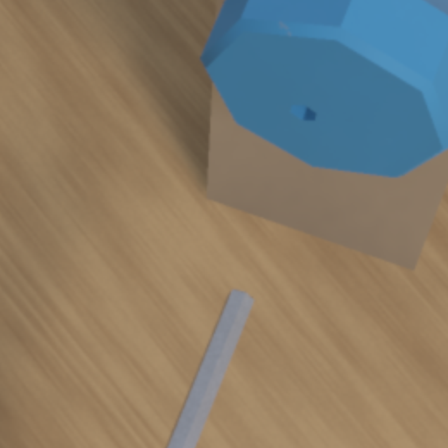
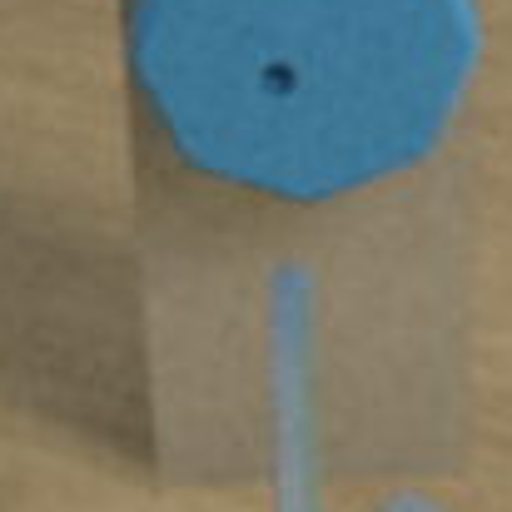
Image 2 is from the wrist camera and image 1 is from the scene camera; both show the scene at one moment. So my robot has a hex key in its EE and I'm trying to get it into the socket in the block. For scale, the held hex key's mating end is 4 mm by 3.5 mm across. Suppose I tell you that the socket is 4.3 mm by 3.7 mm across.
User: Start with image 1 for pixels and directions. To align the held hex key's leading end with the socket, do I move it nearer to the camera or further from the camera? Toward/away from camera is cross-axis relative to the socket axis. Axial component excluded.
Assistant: Nearer

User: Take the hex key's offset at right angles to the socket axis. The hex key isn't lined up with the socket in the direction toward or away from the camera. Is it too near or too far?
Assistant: Too far

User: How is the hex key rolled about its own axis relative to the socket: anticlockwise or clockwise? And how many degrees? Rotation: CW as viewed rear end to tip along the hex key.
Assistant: Can't tell exactly from this view: probably between 30° clockwise and 1° clockwise. A closer look or another angle would help.

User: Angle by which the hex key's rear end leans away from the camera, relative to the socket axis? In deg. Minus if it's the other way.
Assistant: -1

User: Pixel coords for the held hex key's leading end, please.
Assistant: (241, 295)

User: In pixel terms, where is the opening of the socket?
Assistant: (303, 112)

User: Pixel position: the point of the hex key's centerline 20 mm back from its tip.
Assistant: (191, 419)

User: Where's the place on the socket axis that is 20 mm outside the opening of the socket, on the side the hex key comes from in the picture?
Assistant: (255, 233)

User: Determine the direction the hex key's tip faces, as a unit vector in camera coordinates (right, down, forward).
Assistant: [0.35, -0.87, 0.33]

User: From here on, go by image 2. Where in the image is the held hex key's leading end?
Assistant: (290, 279)

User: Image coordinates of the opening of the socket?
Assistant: (278, 80)

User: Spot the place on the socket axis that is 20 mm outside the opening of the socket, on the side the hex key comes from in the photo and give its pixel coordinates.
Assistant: (281, 165)

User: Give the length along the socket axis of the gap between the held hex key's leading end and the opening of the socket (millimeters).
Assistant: 25.5 mm

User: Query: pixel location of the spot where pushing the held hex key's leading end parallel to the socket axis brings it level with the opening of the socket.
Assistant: (285, 160)

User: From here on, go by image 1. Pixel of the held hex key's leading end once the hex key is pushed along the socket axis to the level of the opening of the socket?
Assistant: (300, 145)

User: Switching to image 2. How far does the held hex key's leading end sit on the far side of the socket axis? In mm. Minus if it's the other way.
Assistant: 9.5
